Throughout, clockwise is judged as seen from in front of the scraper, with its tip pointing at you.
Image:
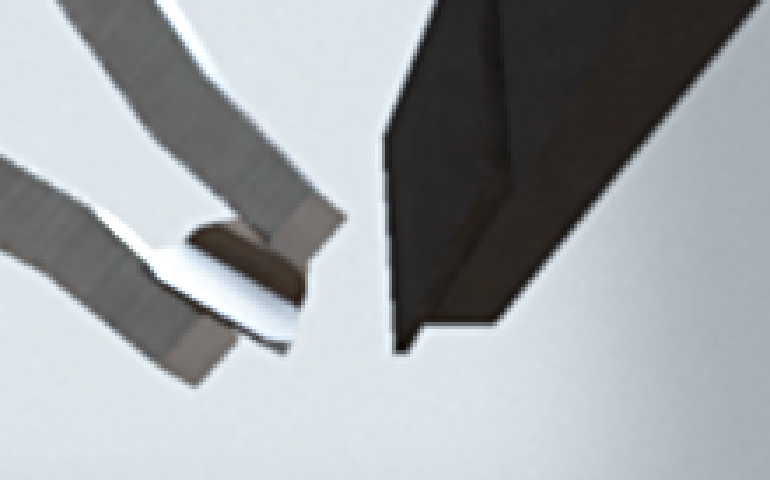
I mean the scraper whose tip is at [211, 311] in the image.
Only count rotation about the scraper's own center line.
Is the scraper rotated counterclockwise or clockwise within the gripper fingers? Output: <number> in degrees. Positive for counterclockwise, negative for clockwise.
11
